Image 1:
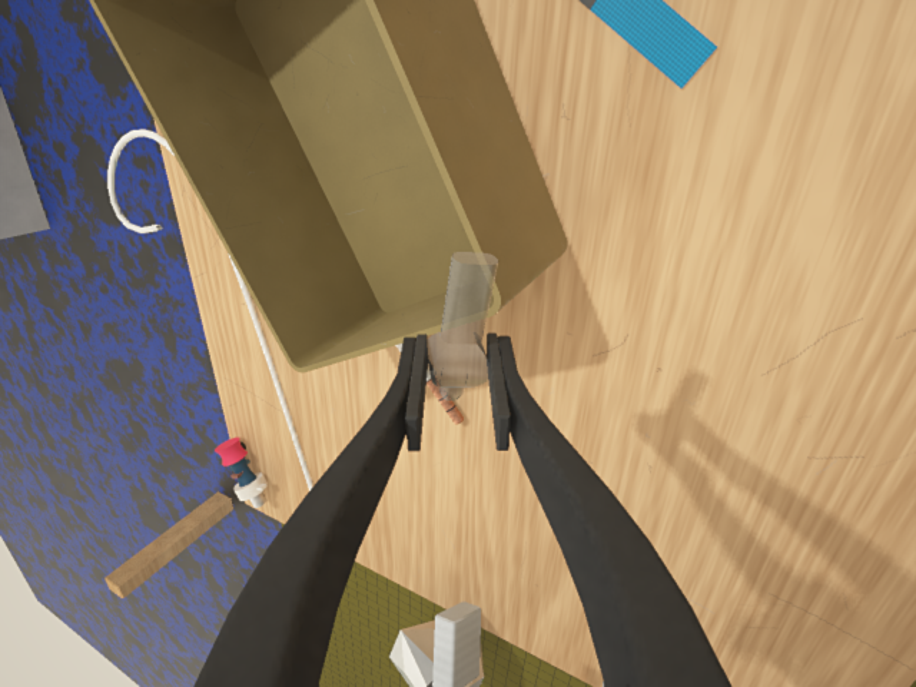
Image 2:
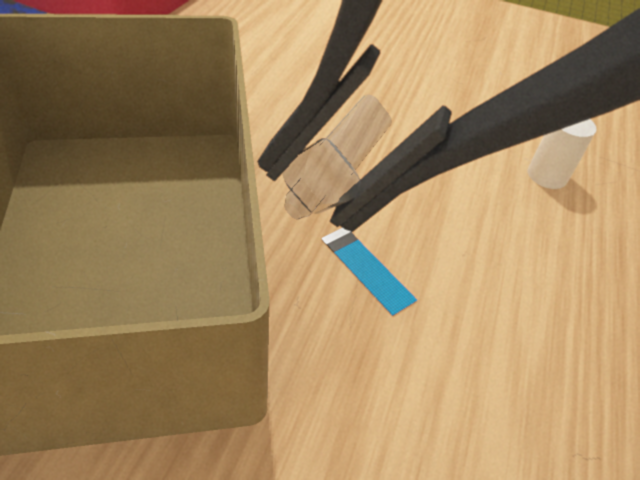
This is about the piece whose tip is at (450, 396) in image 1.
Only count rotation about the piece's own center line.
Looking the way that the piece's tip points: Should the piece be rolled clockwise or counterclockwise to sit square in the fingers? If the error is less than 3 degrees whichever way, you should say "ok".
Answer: Clockwise
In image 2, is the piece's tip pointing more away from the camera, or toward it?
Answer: Toward
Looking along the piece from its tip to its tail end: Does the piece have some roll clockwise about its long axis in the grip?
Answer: Yes
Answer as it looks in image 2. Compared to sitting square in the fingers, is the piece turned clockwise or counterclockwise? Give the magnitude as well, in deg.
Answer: Clockwise, 9 degrees
